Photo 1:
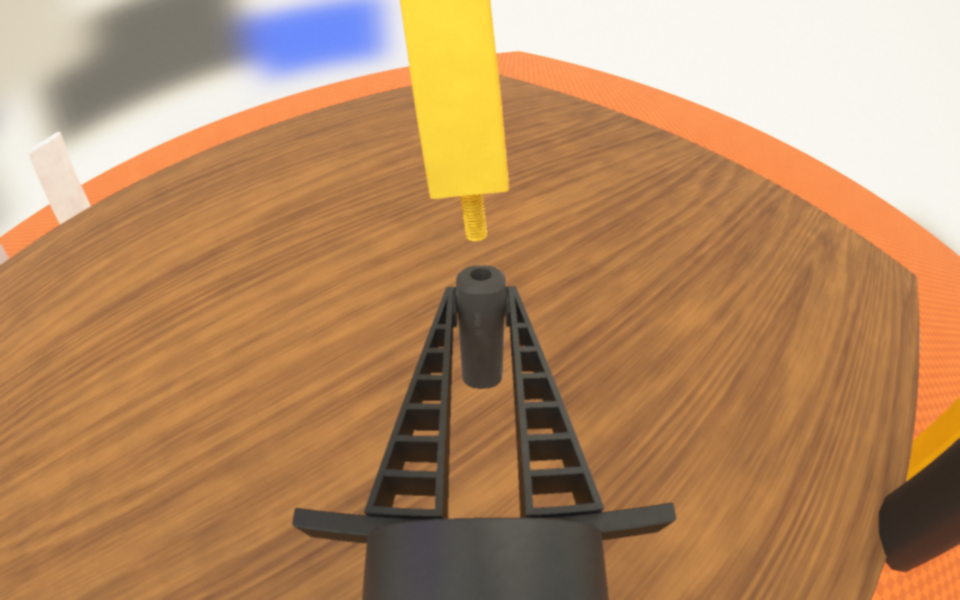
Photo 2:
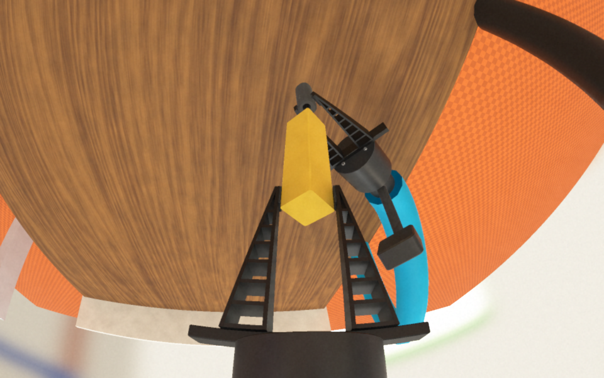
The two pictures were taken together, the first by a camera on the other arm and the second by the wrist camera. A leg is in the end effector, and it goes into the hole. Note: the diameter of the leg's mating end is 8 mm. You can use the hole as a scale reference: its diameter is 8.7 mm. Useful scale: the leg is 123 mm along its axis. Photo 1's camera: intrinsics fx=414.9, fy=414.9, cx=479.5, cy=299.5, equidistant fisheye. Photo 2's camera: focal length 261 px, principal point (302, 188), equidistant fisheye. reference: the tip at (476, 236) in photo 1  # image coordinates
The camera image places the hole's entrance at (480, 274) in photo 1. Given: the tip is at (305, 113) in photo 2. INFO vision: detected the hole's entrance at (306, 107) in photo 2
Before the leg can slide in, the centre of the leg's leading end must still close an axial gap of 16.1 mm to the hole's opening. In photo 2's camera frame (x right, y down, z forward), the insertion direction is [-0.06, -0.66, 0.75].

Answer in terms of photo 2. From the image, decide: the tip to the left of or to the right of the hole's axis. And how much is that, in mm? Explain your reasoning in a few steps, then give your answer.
Tip at (305, 113), hole at (306, 107)
Gap along the axis ≈ 16.1 mm
Pushed straight in, it lands at (304, 107)
Its miss has a component of 2.0 px to the left
Scale that way ≈ 0.97 px/mm
Offset = 2.0 / 0.97 = 2.1 mm
=> 2.1 mm left

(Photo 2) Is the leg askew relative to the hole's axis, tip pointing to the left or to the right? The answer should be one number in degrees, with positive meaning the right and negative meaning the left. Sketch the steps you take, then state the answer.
Tip at (305, 113)
50 mm back along its center line: (306, 141)
If it were straight, that would be at (310, 138)
The difference has a component of 4.7 px to the left
At about 1.23 px/mm, that's 4.7 / 1.23 = 3.8 mm
Its tail end leans asin(3.8 / 50) = 4° that way, so its tip points to the right
=> 4

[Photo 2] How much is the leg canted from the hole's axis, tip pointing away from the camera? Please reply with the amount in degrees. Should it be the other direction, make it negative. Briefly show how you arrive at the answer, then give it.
If it were straight, the leg would be seen about 25° from end-on
It's seen about 28° from end-on
Its tail end leans 28 - 25 = 3° further from the camera, so its tip points nearer to the camera
=> -3
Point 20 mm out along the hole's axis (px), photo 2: (308, 115)
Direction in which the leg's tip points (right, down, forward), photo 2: [0.00, -0.70, 0.71]
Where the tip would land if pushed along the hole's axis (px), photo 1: (477, 271)

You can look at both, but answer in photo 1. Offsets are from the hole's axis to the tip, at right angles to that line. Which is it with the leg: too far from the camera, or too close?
Too far from the camera, 1.8 mm.

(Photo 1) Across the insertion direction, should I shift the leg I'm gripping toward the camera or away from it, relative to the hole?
I should shift it toward the camera.
